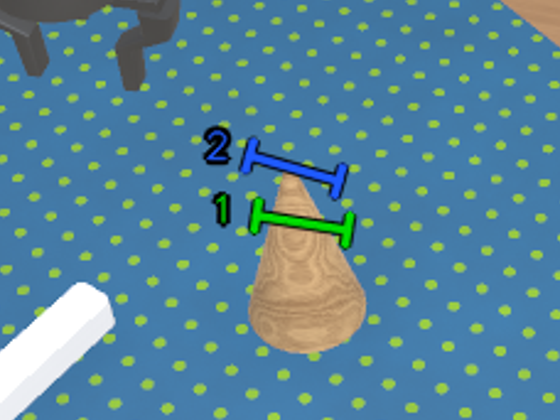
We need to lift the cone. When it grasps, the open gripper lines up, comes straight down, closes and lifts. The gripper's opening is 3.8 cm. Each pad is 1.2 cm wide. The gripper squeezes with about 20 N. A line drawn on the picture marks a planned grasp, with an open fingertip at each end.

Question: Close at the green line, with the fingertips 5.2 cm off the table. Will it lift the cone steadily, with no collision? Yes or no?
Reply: Yes
